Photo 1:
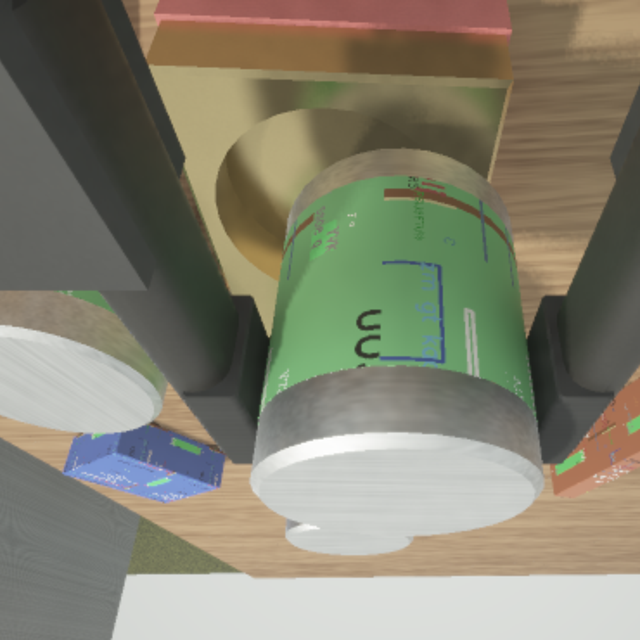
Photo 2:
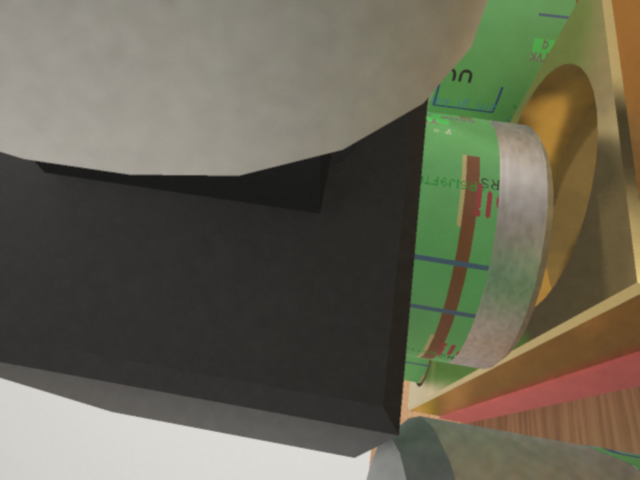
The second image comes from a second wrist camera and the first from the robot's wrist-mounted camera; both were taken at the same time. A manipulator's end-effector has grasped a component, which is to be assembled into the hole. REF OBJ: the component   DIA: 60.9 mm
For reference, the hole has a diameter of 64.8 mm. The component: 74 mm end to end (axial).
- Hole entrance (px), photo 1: (335, 221)
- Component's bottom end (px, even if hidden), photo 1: (399, 244)
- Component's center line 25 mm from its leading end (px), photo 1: (398, 316)
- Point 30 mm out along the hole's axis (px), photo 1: (329, 306)
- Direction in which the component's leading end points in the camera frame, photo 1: [0.01, -0.89, 0.46]
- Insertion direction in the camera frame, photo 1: [0.00, -0.89, 0.46]
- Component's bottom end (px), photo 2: (502, 248)
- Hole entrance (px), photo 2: (531, 191)
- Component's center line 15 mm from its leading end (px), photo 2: (443, 239)
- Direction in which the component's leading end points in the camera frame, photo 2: [0.98, 0.16, -0.08]
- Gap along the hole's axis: 7.4 mm
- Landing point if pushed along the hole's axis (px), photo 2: (532, 252)
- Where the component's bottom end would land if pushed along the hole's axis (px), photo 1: (399, 225)

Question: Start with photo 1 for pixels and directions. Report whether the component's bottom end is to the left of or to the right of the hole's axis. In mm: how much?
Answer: 17.8 mm right

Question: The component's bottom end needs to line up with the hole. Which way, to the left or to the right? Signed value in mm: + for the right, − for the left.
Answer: -17.8

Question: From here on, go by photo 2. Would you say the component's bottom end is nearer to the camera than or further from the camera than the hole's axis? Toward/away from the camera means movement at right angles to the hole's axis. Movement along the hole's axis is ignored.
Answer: Nearer

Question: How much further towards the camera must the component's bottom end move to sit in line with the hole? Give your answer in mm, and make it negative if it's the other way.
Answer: -8.6
